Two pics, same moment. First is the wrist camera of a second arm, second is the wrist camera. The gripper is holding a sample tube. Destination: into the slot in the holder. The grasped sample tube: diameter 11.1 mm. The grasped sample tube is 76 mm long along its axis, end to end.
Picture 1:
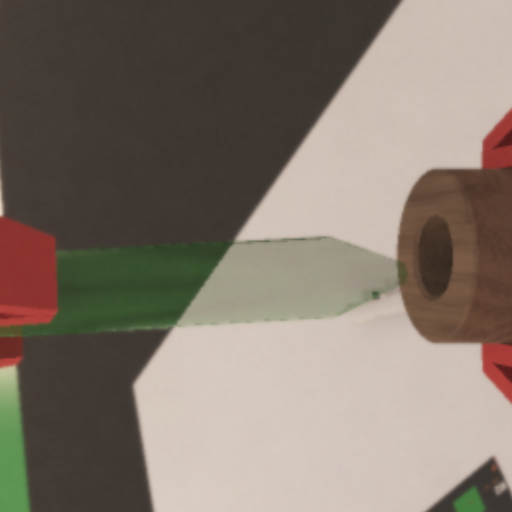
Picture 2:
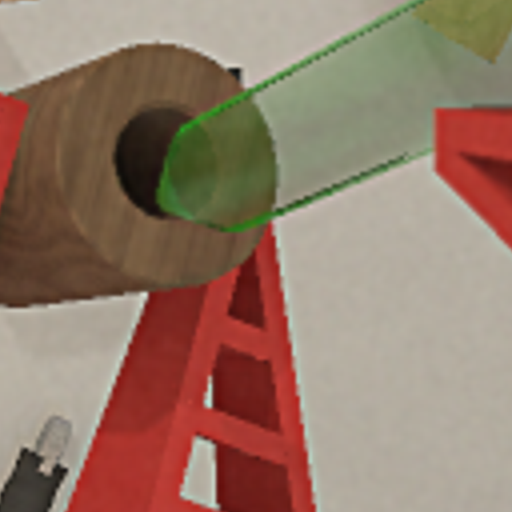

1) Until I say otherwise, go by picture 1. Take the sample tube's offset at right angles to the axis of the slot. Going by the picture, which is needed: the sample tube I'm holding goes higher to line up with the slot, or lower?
higher

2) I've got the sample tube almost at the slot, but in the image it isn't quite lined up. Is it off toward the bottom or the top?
bottom

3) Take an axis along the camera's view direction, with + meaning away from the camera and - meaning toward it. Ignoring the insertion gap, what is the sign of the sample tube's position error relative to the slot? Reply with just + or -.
-

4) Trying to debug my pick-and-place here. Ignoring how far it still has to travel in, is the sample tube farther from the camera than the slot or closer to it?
Closer

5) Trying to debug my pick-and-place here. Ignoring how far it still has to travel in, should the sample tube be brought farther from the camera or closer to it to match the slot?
Farther

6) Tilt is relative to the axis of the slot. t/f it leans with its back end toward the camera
false

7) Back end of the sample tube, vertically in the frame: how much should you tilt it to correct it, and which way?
3°, up

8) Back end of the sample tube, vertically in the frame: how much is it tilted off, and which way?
3°, down
